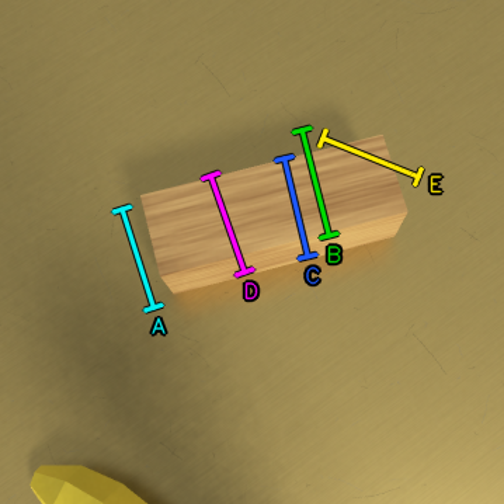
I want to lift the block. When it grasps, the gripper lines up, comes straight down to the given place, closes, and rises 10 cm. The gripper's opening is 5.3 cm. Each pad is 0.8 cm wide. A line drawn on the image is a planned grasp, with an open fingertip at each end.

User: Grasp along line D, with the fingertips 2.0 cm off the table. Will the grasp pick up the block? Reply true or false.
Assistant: true
